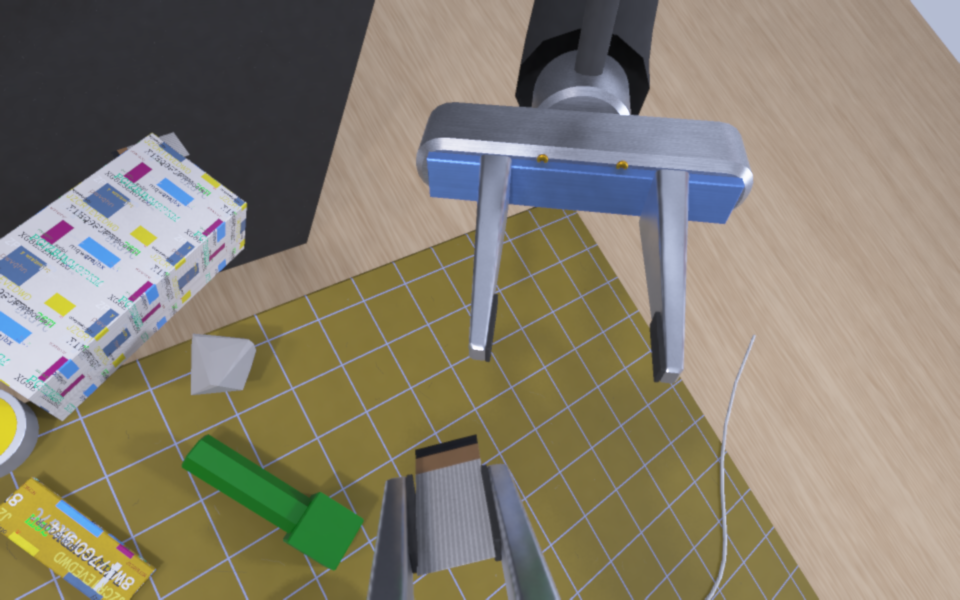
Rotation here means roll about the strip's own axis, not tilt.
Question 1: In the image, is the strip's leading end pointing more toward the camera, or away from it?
Away
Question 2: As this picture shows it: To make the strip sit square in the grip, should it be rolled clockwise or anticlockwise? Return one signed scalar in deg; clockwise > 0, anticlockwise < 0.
11
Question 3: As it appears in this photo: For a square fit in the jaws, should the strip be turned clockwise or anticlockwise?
Clockwise
